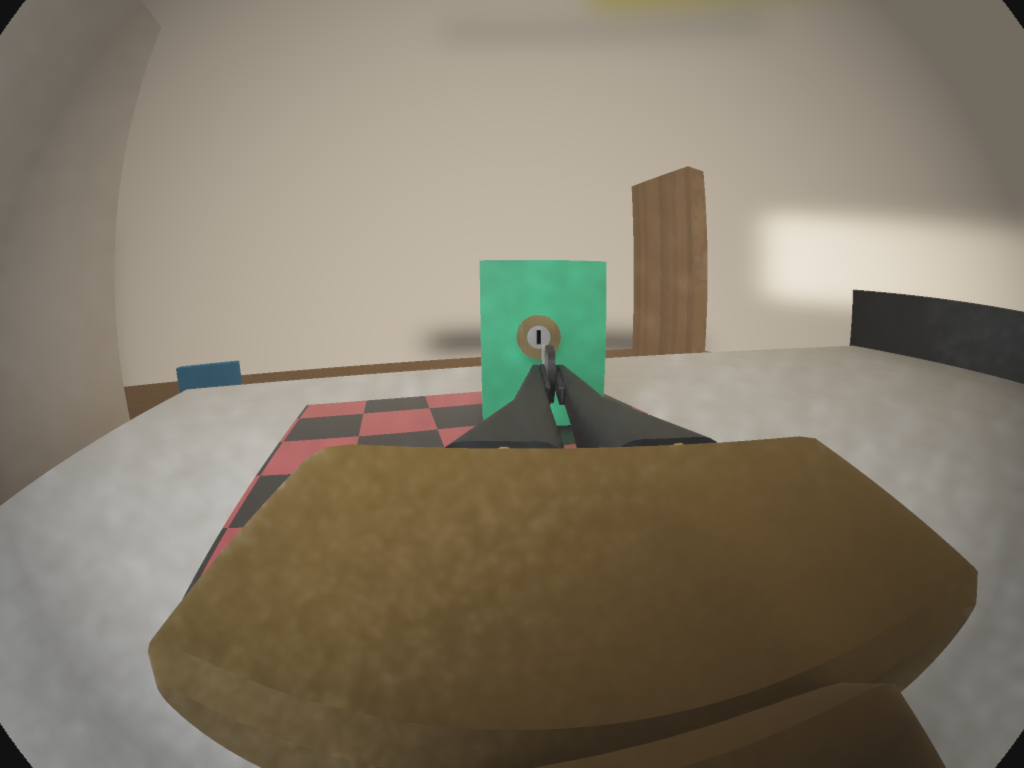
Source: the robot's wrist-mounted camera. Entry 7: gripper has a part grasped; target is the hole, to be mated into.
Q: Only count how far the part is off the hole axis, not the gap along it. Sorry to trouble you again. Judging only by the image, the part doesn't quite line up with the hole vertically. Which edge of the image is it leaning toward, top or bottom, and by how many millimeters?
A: Bottom, 3.9 mm

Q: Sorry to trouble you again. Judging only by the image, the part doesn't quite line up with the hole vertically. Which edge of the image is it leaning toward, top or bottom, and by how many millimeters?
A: Bottom, 3.9 mm

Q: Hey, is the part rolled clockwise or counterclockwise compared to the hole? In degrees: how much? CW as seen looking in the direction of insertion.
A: Clockwise, 1°

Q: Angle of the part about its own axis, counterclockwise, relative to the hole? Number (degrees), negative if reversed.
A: -1

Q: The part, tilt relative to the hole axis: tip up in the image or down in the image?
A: Up

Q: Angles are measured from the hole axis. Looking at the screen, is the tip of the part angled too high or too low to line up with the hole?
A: Too high

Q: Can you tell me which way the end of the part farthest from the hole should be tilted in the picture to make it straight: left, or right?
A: Right

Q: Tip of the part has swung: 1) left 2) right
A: 2
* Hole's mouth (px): (538, 337)
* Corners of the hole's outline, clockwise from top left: (536, 329), (541, 329), (541, 344), (536, 344)
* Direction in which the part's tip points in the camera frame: [0.02, -0.30, 0.95]

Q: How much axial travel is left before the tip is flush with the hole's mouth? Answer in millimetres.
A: Can't tell exactly from nearly end-on: roughly 16 to 41 mm. A side view would settle it.
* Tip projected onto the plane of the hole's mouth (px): (538, 343)
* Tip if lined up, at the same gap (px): (543, 343)
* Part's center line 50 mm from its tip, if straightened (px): (554, 365)
